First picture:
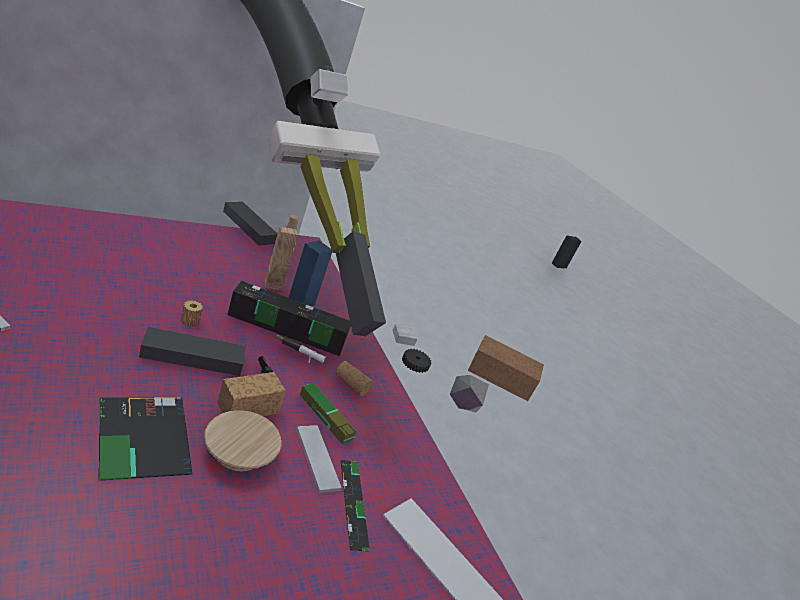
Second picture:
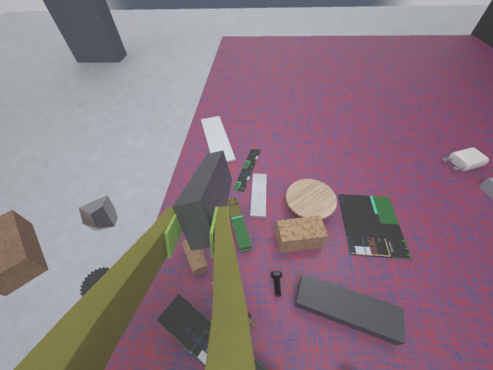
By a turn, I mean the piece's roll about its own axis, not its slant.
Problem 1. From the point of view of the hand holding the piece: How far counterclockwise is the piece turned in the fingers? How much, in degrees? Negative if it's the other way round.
+15

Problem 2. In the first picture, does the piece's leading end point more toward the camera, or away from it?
toward
